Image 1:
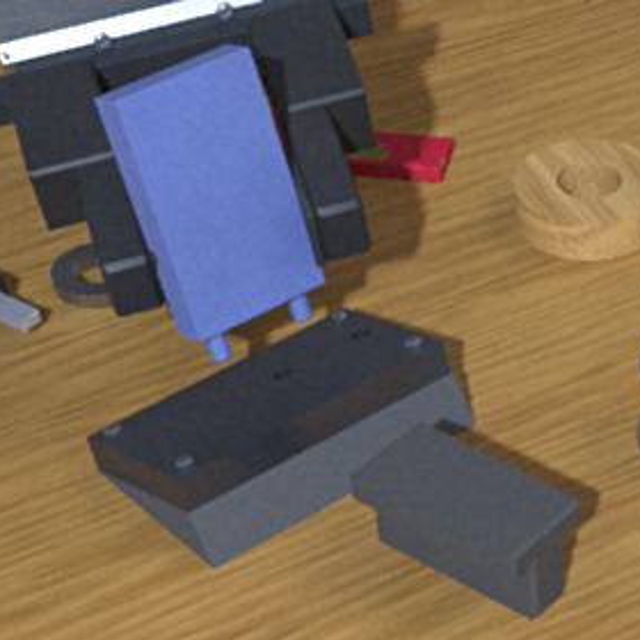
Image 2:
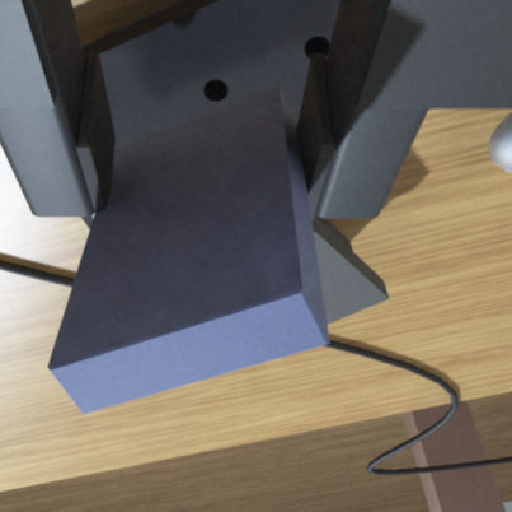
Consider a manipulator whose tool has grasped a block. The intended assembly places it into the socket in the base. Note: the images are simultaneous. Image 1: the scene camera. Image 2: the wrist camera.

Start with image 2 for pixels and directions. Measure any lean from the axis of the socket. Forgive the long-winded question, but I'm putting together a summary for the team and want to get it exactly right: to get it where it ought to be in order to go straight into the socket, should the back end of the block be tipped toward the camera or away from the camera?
Away

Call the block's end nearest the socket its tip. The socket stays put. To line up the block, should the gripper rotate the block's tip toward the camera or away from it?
Rotate the tip 3.1° toward the camera.

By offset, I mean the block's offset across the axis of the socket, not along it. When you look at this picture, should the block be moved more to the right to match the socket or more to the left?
right

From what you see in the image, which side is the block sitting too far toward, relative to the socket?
The left

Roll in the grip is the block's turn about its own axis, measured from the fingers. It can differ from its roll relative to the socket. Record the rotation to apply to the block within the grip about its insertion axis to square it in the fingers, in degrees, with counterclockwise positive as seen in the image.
-24.8°

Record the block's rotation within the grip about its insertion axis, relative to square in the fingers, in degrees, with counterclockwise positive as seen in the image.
+24.8°

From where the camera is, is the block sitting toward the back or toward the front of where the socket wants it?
back
